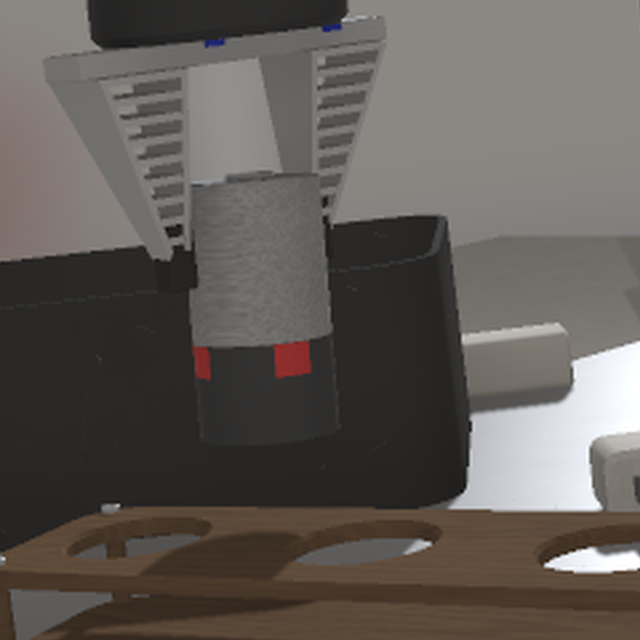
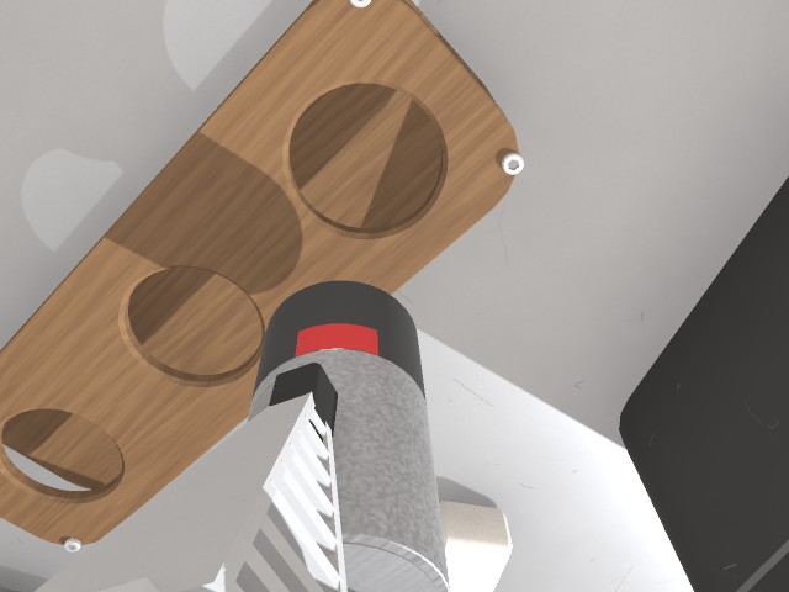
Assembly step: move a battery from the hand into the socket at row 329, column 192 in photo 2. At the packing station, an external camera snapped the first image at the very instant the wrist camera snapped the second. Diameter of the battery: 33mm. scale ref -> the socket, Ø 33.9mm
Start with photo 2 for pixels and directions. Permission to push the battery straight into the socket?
No. Swing the battery's rear end 2.2 degrees to the left and 2.4 degrees nearer to the camera, pivoting on its tip. Move the battery 34 mm to the left and 20 mm further from the camera. Then slide it straight in.
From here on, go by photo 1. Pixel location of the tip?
x=270, y=434
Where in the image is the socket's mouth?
x=362, y=541
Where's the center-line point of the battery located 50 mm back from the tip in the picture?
x=253, y=224
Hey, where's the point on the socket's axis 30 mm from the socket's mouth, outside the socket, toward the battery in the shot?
x=345, y=408
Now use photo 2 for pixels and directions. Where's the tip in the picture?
x=342, y=344
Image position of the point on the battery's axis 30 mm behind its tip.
x=338, y=445
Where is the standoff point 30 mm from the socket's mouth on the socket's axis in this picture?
x=156, y=407
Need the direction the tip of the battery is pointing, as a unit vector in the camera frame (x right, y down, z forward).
[-0.05, -0.54, 0.84]
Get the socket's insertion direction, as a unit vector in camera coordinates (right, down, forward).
[-0.02, -0.50, 0.87]
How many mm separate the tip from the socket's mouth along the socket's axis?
20 mm
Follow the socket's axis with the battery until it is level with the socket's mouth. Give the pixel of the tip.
x=346, y=299
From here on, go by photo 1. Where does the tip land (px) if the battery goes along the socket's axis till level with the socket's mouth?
x=280, y=515
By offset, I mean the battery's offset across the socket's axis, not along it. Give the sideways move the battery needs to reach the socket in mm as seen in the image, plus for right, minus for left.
+18 mm
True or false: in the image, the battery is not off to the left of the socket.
False
